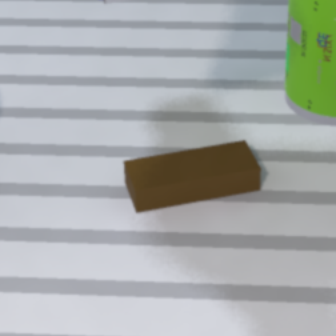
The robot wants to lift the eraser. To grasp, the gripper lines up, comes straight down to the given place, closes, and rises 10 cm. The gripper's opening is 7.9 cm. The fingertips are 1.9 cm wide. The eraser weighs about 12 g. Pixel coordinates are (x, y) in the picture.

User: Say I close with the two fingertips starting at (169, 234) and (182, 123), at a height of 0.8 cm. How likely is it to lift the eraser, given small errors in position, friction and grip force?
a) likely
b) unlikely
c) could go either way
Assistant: a
